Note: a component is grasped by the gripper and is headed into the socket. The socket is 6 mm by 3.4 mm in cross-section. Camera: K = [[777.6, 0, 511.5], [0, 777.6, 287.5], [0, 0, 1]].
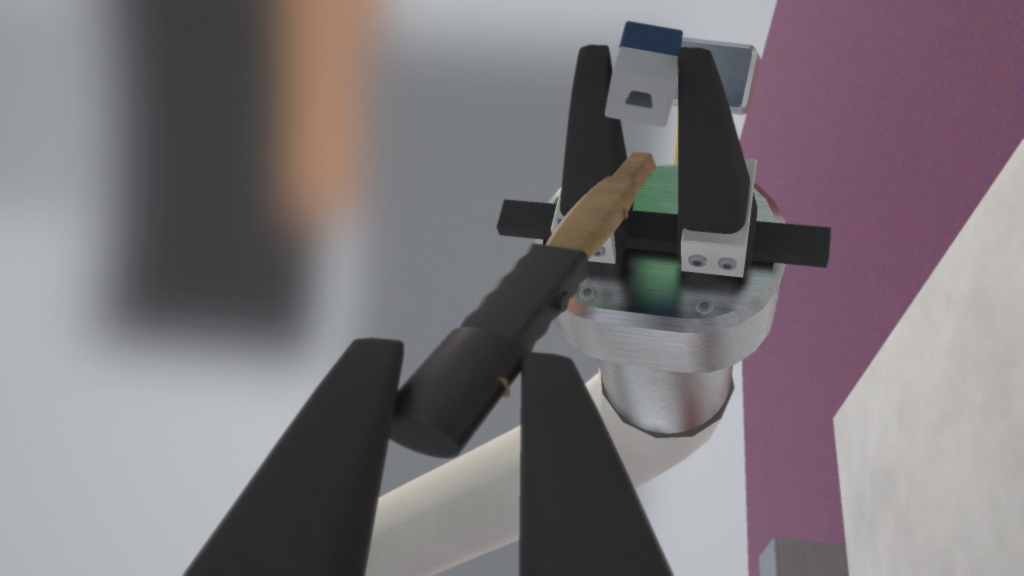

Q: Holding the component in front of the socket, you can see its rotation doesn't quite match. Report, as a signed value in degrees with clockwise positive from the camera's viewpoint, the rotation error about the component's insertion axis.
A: -15 degrees

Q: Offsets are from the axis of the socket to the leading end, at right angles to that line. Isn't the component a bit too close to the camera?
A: No

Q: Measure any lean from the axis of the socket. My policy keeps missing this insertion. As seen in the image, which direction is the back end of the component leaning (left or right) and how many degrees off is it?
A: Left, 16 degrees

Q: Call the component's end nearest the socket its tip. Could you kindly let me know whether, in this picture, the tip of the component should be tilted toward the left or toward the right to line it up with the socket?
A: The tip should be tilted toward the left.

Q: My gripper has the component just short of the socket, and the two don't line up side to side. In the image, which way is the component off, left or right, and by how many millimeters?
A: Right, 2.7 mm

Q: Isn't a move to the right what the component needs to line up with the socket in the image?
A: No

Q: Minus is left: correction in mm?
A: -2.7 mm

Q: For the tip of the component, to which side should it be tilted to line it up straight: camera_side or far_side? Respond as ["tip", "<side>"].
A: ["tip", "camera_side"]
